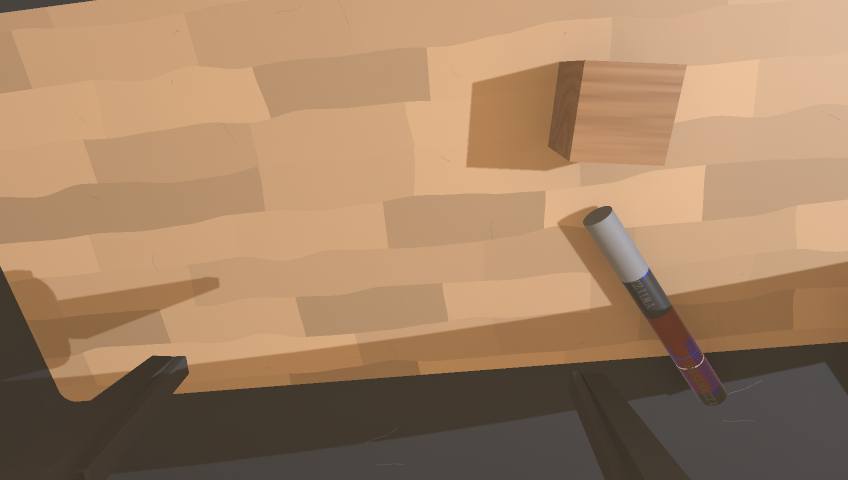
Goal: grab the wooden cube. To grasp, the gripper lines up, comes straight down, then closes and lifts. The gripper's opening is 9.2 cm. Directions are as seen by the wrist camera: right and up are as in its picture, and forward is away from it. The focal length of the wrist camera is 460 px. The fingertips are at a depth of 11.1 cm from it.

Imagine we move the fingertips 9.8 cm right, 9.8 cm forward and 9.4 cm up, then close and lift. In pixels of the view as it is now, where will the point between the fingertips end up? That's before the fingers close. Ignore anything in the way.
[615, 102]

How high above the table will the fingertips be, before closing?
2.0 cm

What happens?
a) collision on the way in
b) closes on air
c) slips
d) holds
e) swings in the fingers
d

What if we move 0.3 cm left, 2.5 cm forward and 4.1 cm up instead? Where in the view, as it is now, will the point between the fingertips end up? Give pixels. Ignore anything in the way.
[374, 210]
